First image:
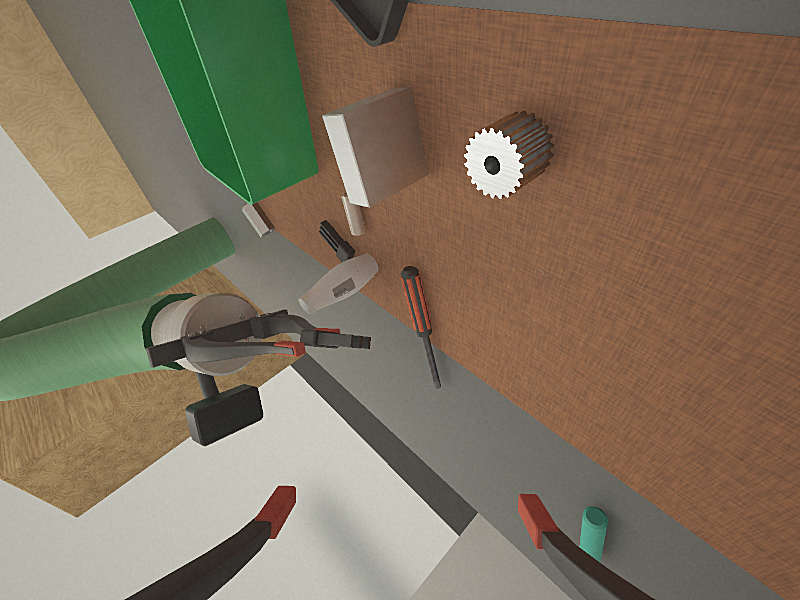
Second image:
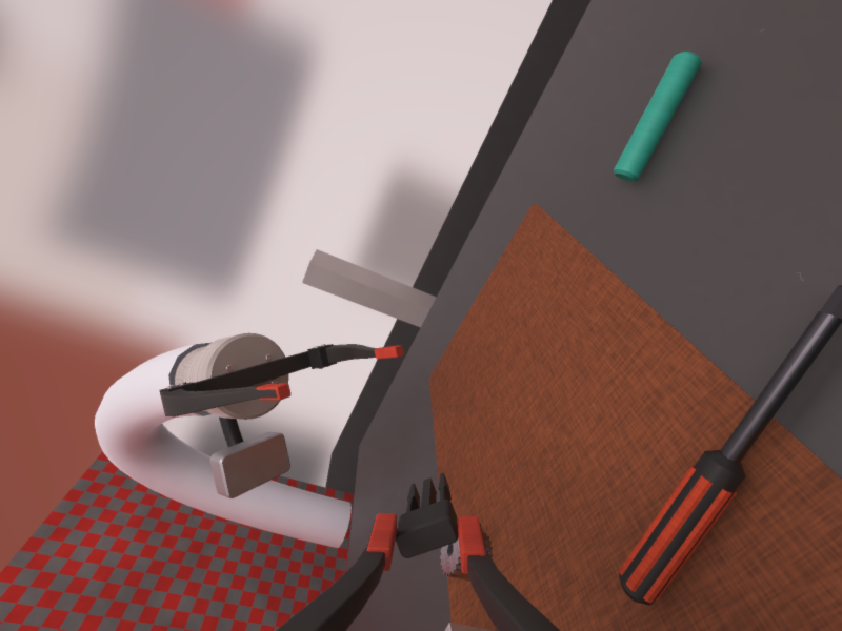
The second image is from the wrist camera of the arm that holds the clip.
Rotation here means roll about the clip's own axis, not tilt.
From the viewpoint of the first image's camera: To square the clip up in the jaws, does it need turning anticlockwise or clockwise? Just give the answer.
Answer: Anticlockwise

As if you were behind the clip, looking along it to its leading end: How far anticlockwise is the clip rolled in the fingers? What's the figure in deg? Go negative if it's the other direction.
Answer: 22

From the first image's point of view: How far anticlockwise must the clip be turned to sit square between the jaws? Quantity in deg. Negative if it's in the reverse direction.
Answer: 22

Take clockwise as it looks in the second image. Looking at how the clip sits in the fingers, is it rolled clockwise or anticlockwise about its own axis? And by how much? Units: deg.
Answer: Anticlockwise, 22°
